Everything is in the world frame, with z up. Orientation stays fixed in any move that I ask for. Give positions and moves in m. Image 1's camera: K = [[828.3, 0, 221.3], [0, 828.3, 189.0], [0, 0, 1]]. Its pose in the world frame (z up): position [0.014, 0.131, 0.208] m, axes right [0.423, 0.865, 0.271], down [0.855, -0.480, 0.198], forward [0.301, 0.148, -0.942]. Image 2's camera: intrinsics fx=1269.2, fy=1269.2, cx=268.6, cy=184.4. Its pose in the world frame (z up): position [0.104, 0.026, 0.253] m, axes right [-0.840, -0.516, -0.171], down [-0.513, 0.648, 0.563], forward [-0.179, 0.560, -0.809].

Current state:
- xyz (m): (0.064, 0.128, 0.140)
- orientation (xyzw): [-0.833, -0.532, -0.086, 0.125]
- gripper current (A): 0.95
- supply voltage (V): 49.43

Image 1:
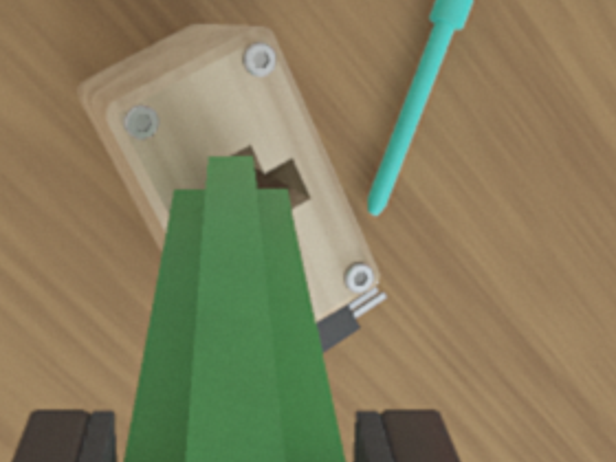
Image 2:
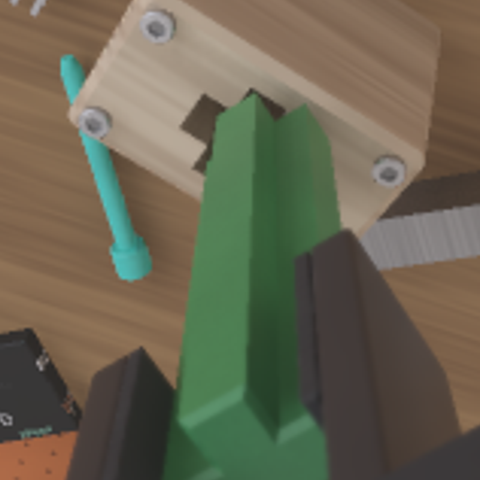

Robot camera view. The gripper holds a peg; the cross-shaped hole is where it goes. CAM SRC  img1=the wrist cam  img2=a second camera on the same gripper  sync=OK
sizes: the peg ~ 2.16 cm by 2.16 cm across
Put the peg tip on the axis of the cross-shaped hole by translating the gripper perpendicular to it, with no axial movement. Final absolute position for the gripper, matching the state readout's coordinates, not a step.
(0.068, 0.133, 0.140)

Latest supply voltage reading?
49.43 V
